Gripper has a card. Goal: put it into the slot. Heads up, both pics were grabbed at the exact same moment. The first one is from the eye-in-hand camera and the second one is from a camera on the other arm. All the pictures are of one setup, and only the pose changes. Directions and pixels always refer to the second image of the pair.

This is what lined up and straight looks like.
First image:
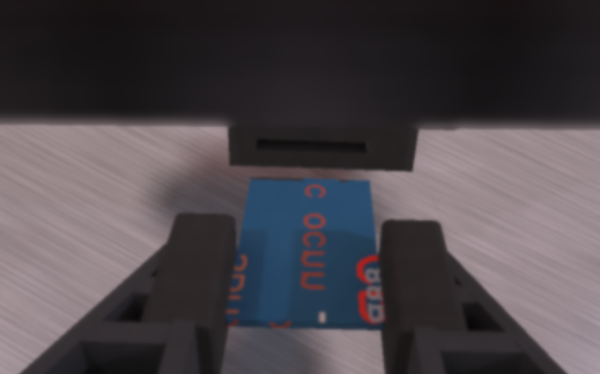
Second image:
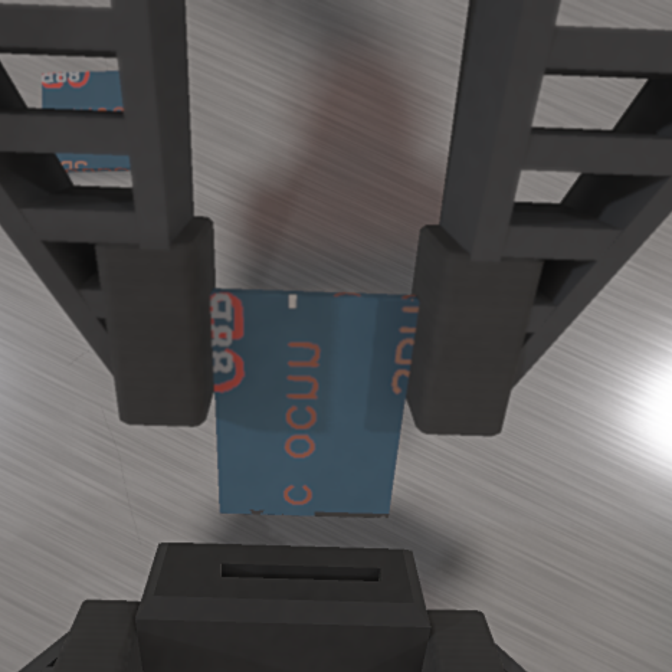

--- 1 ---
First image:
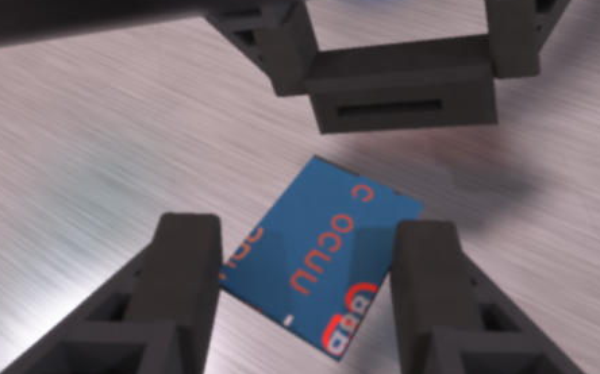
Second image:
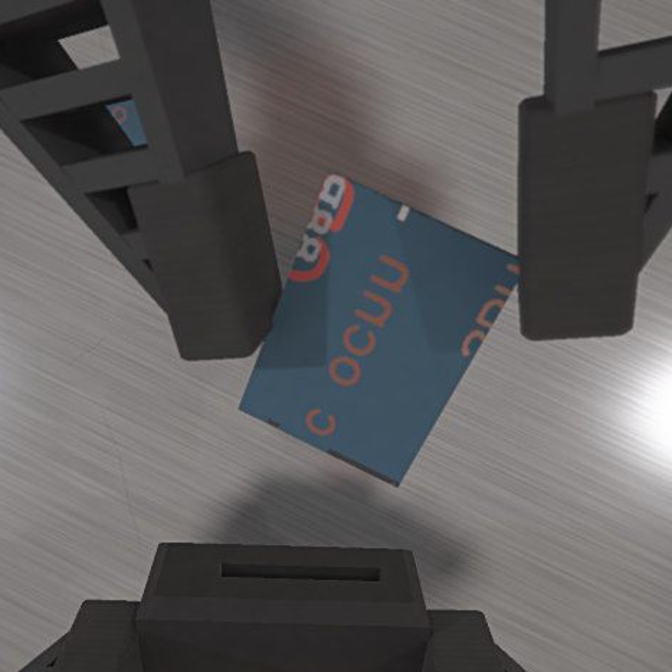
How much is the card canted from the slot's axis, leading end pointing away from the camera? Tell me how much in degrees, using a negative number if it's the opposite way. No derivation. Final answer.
-1

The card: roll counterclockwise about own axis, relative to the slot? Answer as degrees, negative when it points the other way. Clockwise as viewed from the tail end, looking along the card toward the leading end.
-16

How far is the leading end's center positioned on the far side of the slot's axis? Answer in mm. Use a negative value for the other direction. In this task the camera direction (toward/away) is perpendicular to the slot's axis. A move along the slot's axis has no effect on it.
+1

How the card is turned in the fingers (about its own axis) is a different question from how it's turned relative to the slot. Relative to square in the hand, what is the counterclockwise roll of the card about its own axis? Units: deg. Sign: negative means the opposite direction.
+3

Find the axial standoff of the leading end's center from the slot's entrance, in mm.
22 mm
